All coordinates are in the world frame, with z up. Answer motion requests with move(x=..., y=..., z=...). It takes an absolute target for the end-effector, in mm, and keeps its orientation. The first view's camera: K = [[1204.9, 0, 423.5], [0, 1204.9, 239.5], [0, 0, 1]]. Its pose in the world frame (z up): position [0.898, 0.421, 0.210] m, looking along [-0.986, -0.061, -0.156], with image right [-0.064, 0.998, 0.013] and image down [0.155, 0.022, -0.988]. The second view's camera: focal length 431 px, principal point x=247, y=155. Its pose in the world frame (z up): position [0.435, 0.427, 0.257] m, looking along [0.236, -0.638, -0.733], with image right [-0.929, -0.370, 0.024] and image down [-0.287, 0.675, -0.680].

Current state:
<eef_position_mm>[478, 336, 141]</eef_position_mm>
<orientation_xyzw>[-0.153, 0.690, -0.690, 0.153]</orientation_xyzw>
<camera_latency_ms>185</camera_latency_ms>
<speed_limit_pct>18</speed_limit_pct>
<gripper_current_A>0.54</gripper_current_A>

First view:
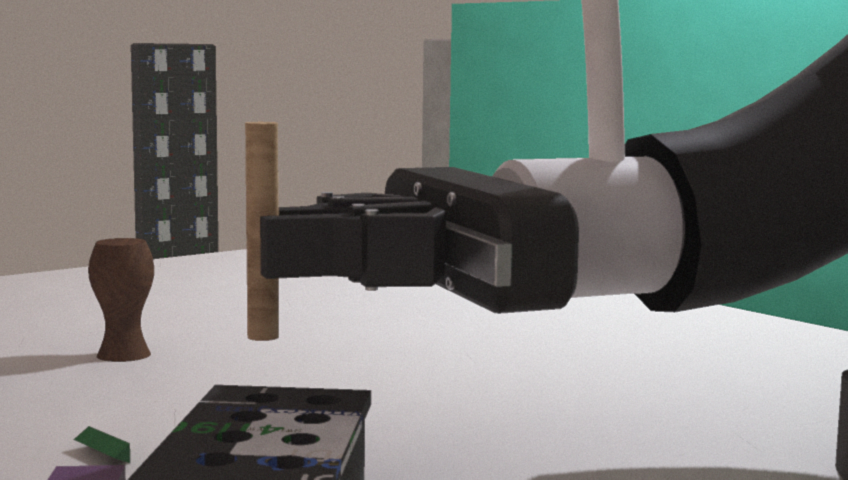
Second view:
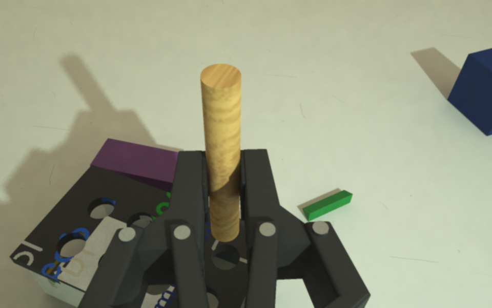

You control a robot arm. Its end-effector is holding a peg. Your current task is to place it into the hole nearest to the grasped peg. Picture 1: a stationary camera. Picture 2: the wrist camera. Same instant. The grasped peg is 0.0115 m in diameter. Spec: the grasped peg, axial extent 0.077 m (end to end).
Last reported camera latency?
185 ms

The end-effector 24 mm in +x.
move(x=502, y=336, z=141)
